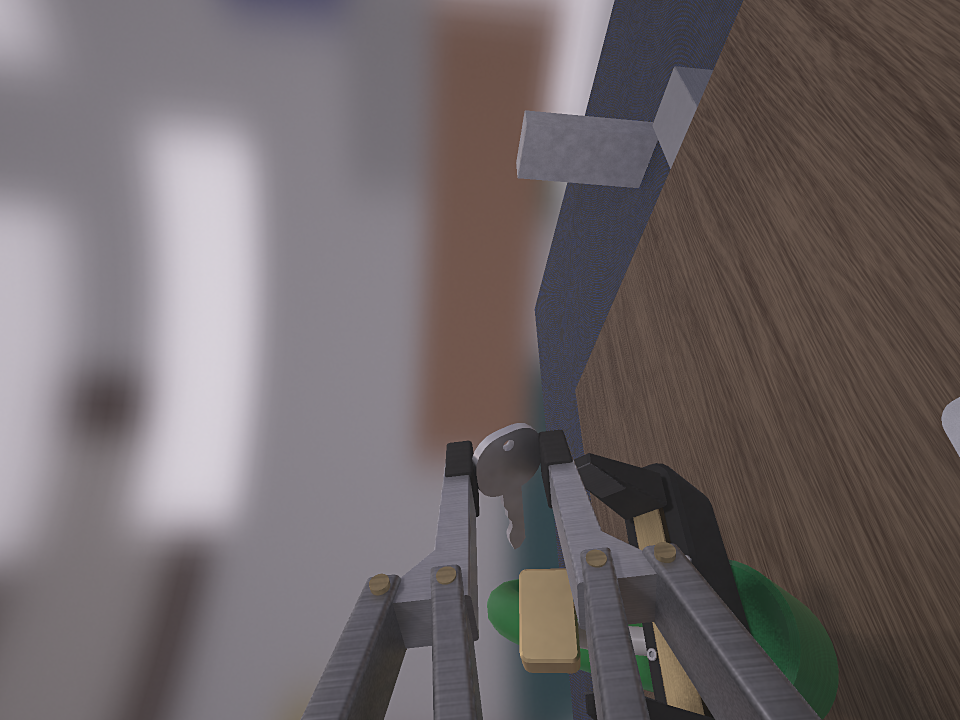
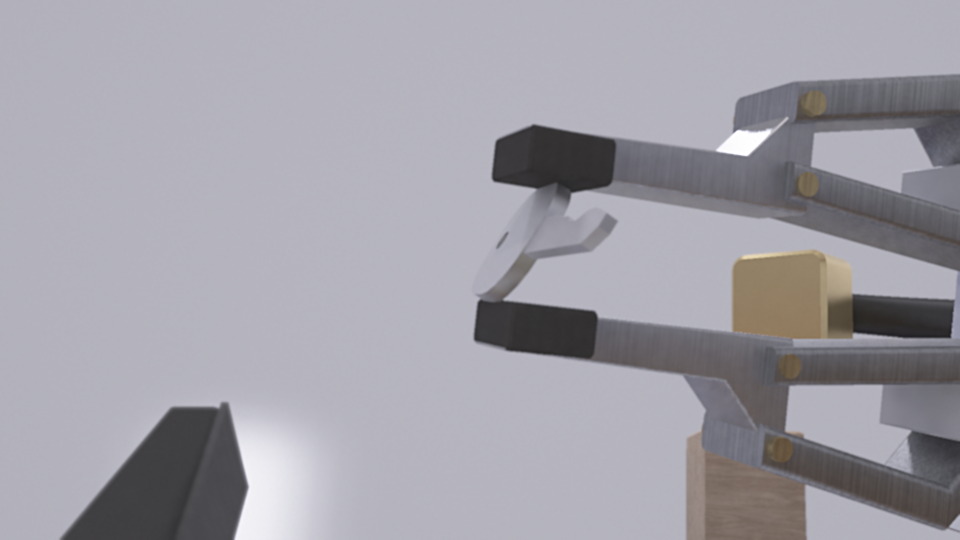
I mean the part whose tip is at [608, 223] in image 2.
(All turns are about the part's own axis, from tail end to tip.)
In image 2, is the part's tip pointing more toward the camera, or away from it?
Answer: toward

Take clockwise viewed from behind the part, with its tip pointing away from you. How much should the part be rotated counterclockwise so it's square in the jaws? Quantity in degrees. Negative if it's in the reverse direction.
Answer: -27
